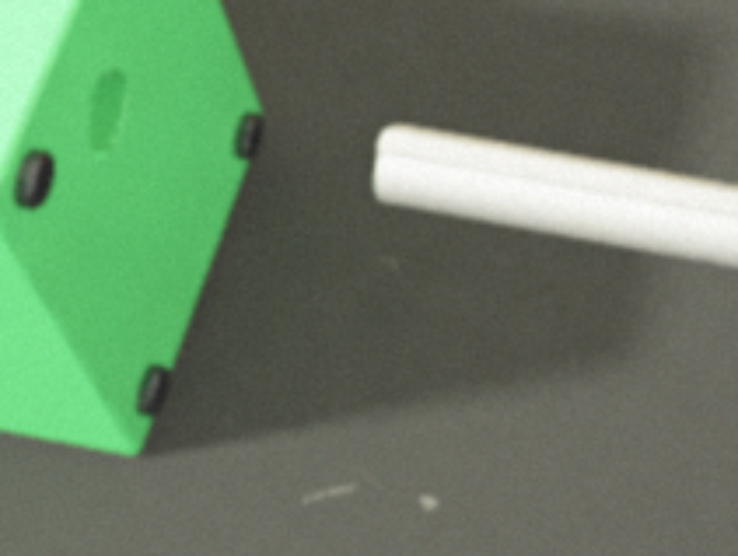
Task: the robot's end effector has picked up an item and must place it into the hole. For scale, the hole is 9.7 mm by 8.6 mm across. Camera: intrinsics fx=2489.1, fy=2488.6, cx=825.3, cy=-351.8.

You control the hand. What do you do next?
It's lined up and straight, so push it straight in.
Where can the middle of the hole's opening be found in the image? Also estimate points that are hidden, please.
[108, 112]
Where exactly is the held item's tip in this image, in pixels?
[387, 162]
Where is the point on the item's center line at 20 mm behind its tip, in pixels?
[582, 198]
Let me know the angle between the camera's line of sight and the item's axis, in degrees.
75
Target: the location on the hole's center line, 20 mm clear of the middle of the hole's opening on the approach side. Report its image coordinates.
[298, 146]
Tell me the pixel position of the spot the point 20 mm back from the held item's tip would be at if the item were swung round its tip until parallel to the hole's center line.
[582, 197]
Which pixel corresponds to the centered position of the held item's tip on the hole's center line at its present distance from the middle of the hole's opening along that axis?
[388, 162]
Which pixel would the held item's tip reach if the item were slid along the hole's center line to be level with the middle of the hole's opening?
[108, 112]
